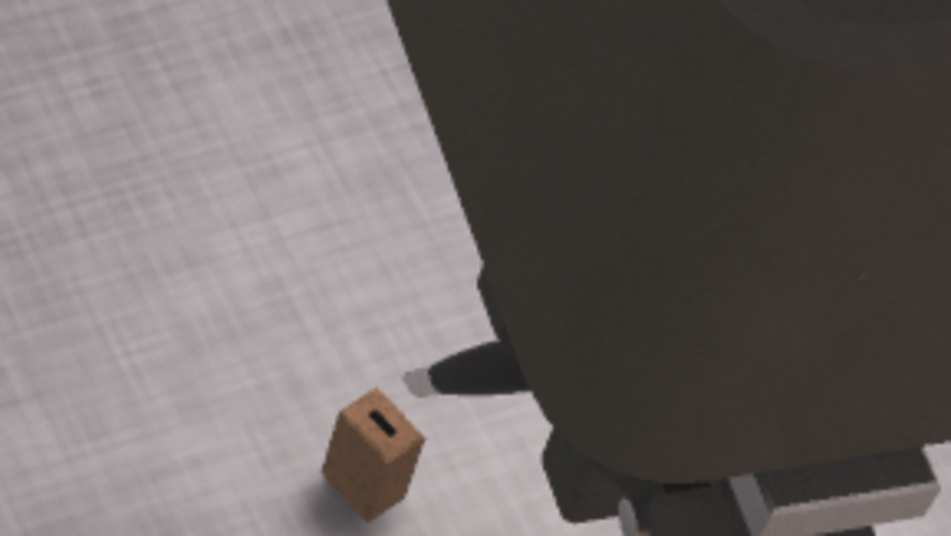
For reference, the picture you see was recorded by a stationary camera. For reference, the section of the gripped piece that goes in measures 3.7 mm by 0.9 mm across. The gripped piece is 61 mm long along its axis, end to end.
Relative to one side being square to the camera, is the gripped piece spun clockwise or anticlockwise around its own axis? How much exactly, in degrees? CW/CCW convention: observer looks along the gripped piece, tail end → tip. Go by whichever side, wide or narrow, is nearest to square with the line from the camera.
Hard to tell from this view: somewhere between 9° anticlockwise and 40° anticlockwise. I'd look again from closer, or from another side.
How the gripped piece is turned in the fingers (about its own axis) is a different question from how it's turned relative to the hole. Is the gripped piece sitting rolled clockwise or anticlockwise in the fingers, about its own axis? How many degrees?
Hard to tell from this view: probably between 6° anticlockwise and 37° anticlockwise. A closer look or another angle would help.
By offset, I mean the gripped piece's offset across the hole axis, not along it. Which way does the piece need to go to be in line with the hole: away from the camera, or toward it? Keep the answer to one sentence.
It needs to go away from the camera.
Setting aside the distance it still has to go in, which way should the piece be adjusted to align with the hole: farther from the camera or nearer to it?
Farther
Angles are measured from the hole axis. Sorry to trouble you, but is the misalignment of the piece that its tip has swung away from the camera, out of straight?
Yes
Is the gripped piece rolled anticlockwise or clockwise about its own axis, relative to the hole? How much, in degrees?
Can't tell exactly from this view: probably between 6° clockwise and 25° anticlockwise. A closer look or another angle would help.
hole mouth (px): (382, 423)
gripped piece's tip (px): (407, 384)
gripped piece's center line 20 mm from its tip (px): (497, 368)
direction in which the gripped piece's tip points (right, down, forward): [-0.41, 0.11, 0.91]
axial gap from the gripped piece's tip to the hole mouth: 10.7 mm
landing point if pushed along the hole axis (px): (391, 431)
